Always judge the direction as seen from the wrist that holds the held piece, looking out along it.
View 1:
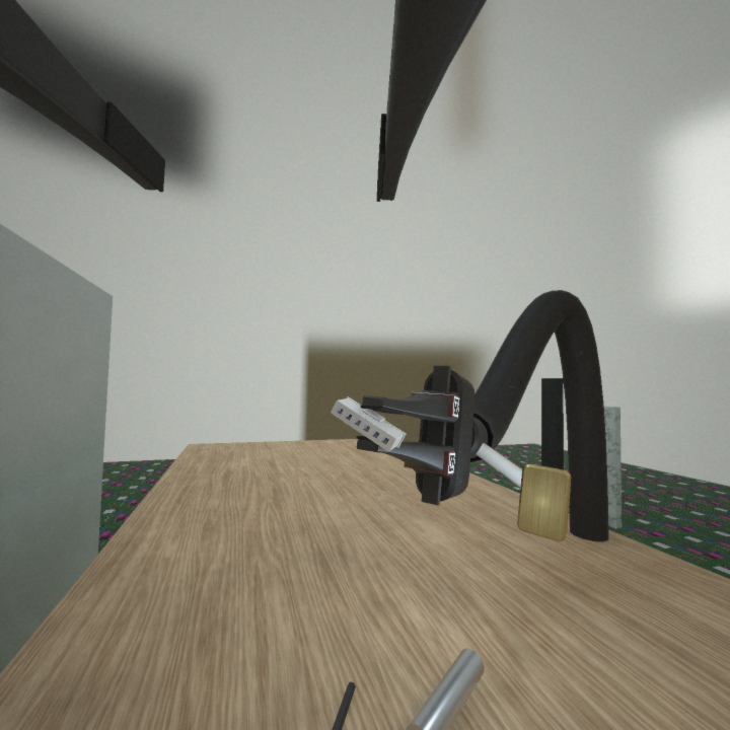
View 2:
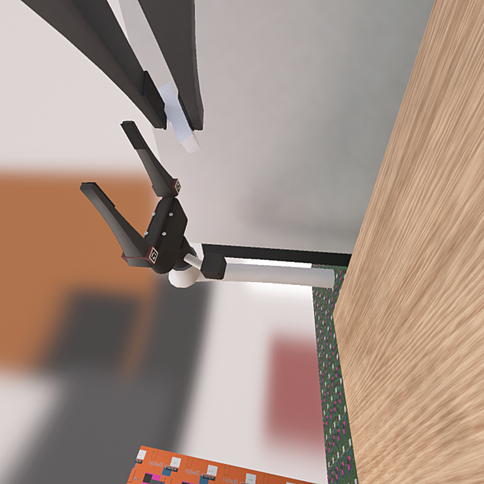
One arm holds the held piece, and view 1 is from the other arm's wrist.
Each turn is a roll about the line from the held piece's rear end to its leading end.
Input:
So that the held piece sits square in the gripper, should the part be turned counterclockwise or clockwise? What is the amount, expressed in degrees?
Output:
26° clockwise

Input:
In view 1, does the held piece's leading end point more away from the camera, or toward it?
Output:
toward

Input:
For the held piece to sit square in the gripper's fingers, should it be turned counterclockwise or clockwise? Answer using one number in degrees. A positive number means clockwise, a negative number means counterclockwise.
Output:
26
